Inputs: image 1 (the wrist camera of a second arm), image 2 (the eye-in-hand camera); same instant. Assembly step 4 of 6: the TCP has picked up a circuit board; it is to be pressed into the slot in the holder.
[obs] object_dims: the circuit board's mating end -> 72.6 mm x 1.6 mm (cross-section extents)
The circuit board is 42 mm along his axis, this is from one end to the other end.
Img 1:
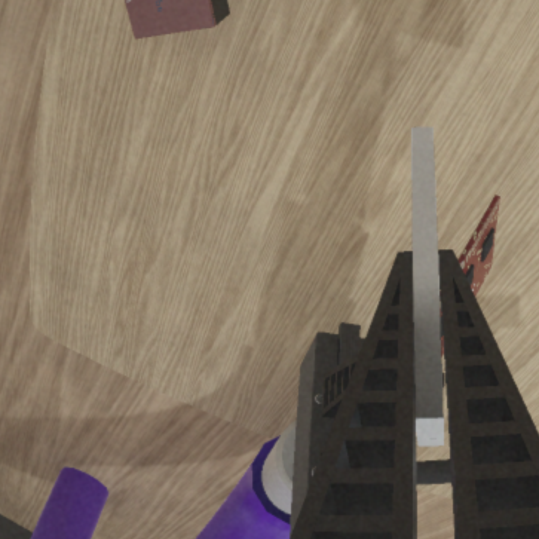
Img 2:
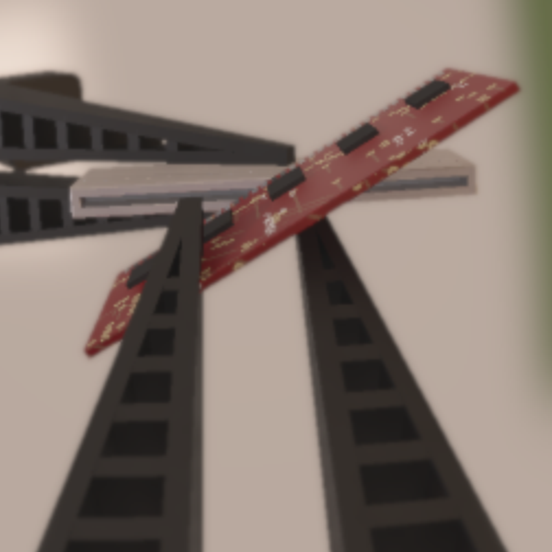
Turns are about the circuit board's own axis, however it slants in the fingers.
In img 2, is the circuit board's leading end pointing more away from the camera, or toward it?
away

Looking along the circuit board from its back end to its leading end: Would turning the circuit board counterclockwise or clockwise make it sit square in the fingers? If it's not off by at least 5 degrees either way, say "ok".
clockwise

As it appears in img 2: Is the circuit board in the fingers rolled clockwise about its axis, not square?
no

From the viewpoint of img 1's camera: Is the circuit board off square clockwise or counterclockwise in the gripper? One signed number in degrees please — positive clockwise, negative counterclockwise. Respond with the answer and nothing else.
29

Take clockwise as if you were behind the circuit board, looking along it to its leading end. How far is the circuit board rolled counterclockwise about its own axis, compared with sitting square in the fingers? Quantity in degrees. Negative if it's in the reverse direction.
29
